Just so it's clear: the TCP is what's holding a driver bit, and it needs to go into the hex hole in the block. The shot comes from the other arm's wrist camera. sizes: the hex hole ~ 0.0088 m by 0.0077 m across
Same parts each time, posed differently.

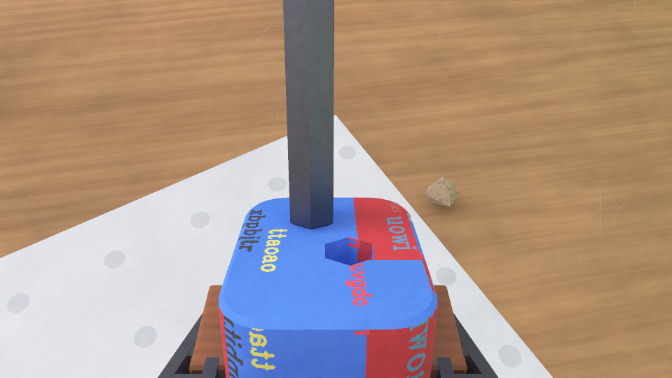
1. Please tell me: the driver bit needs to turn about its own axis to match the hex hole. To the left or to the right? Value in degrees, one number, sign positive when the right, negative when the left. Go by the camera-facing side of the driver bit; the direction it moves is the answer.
2

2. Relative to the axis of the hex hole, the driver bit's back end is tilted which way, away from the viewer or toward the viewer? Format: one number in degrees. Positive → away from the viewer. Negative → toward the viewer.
0
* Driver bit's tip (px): [312, 220]
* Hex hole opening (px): [349, 250]
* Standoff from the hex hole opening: 0.02 cm

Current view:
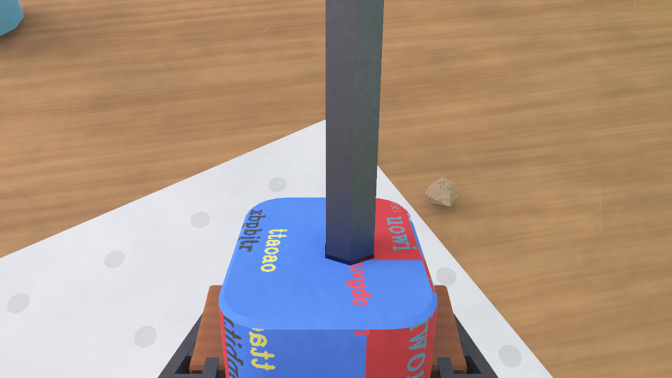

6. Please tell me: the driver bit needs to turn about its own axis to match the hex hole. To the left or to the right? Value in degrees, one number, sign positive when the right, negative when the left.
0

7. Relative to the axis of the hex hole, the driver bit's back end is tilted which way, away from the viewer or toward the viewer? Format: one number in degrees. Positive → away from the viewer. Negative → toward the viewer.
0
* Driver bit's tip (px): [349, 249]
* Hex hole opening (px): [349, 250]
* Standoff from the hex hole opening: 0.02 cm

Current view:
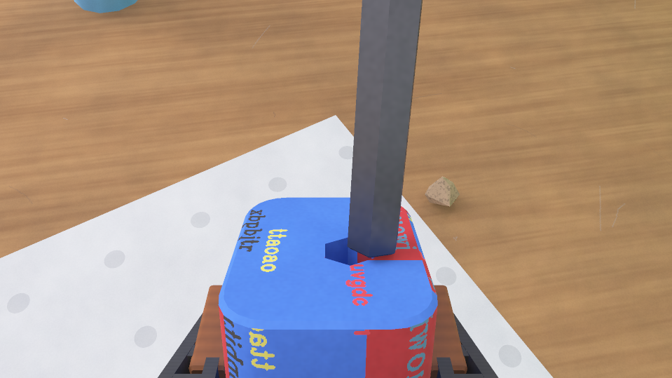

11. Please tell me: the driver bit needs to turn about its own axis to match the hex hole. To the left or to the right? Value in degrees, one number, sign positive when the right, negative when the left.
12

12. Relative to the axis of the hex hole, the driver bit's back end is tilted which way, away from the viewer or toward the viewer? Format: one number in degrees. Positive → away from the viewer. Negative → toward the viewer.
-1
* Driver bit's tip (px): [372, 245]
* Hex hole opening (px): [349, 250]
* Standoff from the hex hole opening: 0.09 cm

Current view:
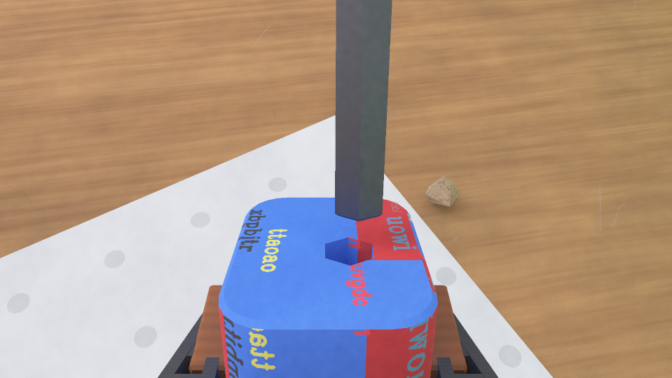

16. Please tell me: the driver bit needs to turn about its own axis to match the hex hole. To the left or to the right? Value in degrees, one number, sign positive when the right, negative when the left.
2

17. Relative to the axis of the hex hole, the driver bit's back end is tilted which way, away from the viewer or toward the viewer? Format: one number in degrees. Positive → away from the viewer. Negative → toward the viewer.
0
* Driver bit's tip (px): [358, 211]
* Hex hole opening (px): [349, 250]
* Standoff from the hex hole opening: 0.54 cm

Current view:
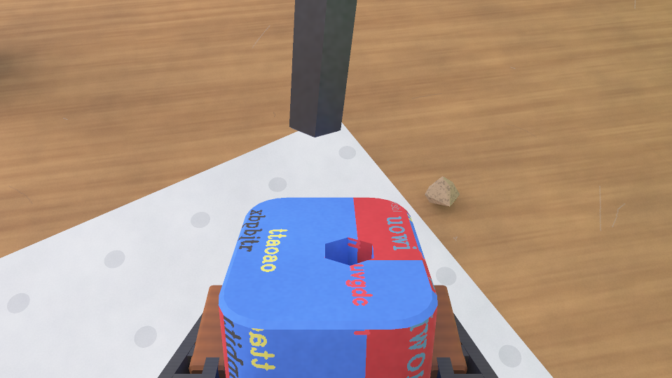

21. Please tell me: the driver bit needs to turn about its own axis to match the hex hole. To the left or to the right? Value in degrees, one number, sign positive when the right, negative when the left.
-1

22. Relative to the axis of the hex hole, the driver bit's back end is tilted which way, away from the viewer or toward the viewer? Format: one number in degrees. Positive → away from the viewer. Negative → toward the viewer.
-18
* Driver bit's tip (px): [314, 123]
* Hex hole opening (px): [349, 250]
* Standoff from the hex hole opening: 2.02 cm

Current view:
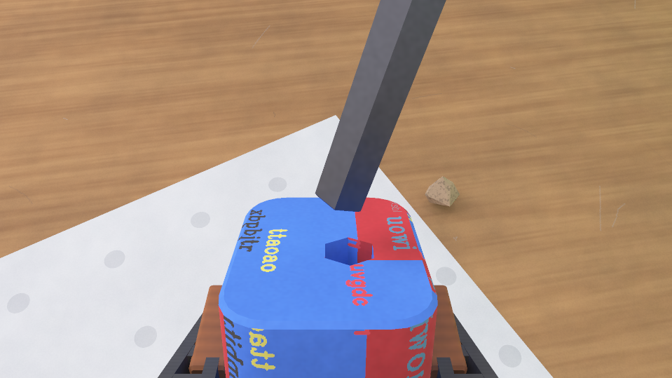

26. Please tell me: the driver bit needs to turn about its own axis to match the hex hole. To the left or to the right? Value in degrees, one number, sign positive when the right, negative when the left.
13

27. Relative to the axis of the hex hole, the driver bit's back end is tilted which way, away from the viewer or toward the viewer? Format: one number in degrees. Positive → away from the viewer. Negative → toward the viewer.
-9
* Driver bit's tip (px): [339, 198]
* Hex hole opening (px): [349, 250]
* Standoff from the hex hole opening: 0.85 cm
